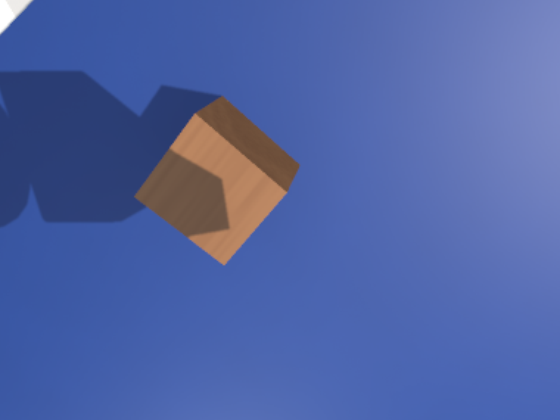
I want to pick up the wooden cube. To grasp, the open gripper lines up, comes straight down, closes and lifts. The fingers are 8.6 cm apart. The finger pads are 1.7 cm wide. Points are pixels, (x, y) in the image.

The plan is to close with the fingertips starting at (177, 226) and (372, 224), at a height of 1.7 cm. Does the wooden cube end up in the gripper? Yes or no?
No
